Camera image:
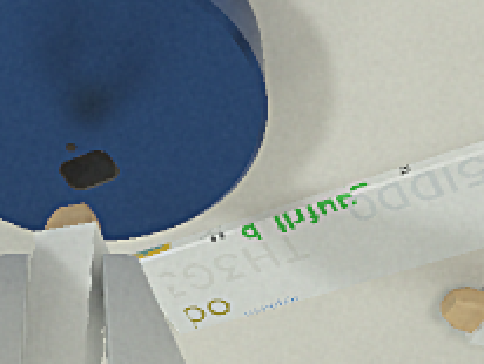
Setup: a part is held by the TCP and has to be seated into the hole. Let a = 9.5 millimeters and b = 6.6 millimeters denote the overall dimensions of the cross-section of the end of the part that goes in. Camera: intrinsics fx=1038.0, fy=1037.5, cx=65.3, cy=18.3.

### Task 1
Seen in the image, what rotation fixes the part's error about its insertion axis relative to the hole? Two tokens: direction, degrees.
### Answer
anticlockwise 13
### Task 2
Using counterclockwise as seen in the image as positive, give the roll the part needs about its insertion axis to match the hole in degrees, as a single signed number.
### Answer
13
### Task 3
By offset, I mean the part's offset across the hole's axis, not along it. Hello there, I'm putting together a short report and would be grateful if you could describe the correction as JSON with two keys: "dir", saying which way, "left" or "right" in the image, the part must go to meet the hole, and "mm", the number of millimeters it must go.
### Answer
{"dir": "right", "mm": 1.7}
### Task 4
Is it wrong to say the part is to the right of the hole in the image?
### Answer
Yes
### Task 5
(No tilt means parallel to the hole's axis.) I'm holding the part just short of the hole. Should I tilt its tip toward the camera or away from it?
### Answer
Away from the camera.
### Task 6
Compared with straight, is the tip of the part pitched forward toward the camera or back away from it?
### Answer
The tip is pitched forward toward the camera.
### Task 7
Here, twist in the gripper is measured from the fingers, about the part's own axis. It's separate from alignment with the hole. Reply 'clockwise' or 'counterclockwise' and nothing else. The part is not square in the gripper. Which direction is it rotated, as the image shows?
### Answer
counterclockwise
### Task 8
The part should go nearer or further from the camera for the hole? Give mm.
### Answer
Further, 1.9 mm.
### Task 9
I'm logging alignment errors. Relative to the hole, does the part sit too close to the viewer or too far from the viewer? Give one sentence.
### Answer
It sits too close to the viewer.
